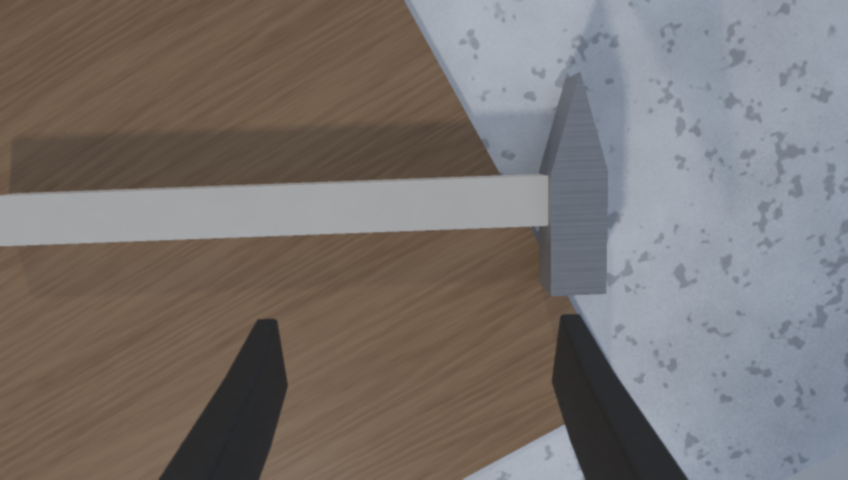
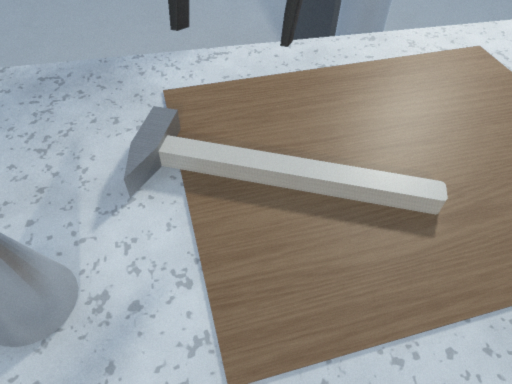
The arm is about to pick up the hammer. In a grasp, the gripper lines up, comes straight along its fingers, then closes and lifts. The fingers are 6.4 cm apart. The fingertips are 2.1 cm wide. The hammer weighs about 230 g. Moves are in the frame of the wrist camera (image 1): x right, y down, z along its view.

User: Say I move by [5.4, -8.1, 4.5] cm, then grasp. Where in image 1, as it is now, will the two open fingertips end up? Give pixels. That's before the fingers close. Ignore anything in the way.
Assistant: [490, 68] and [694, 66]

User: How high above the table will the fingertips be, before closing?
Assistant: 3.5 cm

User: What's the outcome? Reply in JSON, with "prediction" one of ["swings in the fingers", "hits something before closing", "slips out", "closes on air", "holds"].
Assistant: {"prediction": "closes on air"}

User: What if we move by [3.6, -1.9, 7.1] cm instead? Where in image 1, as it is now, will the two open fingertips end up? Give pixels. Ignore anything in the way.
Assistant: [431, 260] and [609, 258]

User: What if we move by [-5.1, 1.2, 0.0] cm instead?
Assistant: [64, 404] and [338, 400]

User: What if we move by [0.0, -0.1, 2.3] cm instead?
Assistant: [303, 335] and [536, 332]

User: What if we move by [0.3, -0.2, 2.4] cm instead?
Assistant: [315, 330] and [545, 327]
